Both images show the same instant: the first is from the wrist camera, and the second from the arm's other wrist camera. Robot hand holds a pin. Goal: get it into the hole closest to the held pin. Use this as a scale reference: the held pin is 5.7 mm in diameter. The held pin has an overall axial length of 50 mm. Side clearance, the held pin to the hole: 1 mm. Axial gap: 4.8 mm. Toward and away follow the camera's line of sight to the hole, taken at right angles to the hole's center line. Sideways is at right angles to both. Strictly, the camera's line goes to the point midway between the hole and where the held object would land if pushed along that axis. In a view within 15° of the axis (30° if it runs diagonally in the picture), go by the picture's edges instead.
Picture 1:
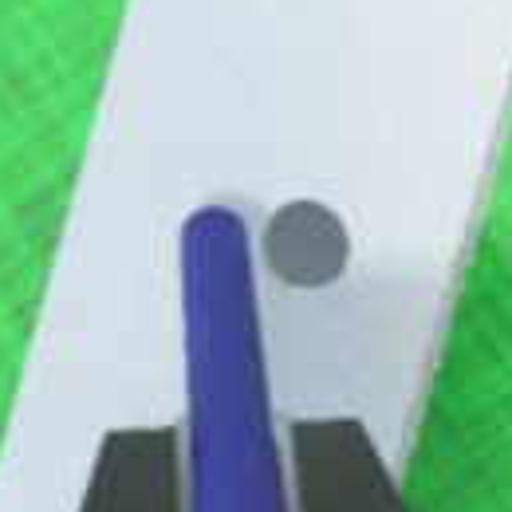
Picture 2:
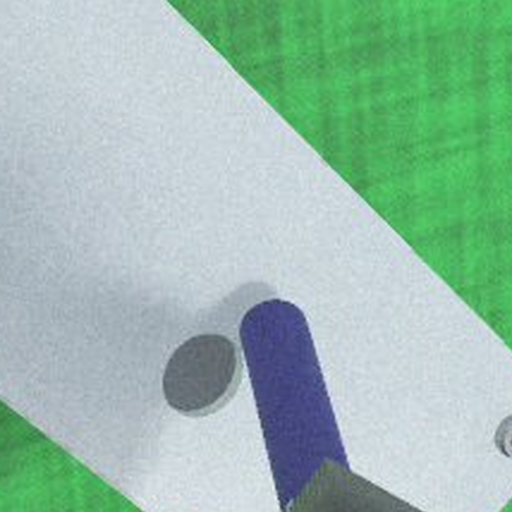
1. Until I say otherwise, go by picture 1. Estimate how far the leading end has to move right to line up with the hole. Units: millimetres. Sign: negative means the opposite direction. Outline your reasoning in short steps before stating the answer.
Leading end at (213, 238), hole at (304, 245)
Gap along the axis ≈ 4.8 mm
Pushed straight in, it lands at (227, 230)
Its miss has a component of 77.1 px left
Scale that way ≈ 11.69 px/mm
Offset = 77.1 / 11.69 = 6.6 mm
Final answer: 6.6
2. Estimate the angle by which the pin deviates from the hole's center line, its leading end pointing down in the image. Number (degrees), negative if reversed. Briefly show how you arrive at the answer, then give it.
Leading end at (213, 238)
30 mm back along its center line: (229, 409)
If it were straight, that would be at (106, 299)
The difference has a component of 110.6 px down in the image
At about 14.71 px/mm, that's 110.6 / 14.71 = 7.5 mm
Its tail end leans asin(7.5 / 30) = 14° that way, so its leading end points up in the image
Final answer: -14
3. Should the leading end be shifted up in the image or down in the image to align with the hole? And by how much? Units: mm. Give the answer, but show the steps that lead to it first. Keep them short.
Leading end at (213, 238), hole at (304, 245)
Gap along the axis ≈ 4.8 mm
Pushed straight in, it lands at (227, 230)
Its miss has a component of 12.6 px up in the image
Scale that way ≈ 11.94 px/mm
Offset = 12.6 / 11.94 = 1.1 mm
Final answer: 1.1 mm down
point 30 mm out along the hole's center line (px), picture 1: (217, 306)
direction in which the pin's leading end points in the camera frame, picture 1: [-0.06, -0.27, 0.96]
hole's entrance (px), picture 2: (203, 375)
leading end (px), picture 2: (273, 330)
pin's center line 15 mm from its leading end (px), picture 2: (298, 423)
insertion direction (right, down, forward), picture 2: [-0.47, -0.39, 0.79]
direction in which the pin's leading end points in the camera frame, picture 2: [-0.12, -0.53, 0.84]
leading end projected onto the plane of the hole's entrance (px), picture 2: (247, 310)
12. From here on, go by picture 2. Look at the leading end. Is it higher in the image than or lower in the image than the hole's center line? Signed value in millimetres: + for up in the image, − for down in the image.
6.7
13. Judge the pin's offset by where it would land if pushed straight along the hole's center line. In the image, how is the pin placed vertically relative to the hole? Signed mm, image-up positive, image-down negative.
+6.7 mm
